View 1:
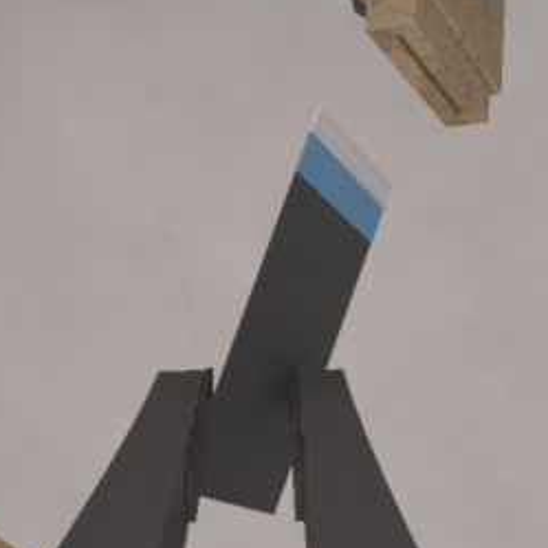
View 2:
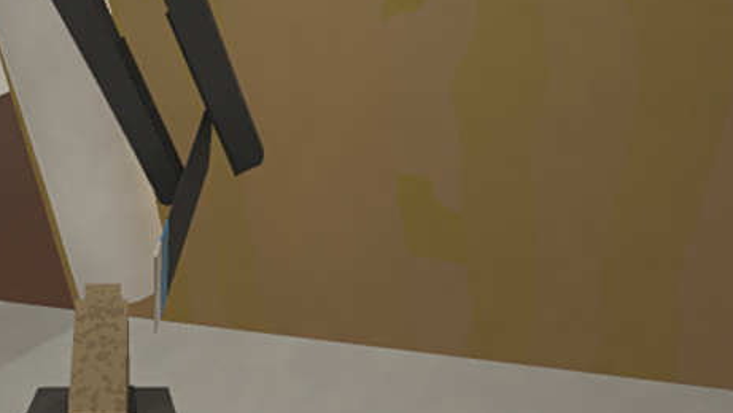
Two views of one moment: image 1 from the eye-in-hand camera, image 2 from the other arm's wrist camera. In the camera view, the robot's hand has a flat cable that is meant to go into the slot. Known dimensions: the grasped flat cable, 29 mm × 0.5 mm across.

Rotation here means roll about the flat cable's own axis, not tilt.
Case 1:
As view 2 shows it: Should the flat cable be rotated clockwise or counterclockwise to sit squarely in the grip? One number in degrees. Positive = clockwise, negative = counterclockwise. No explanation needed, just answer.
-28
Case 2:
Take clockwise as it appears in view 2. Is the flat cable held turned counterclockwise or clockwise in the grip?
clockwise
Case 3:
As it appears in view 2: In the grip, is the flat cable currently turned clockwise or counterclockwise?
clockwise
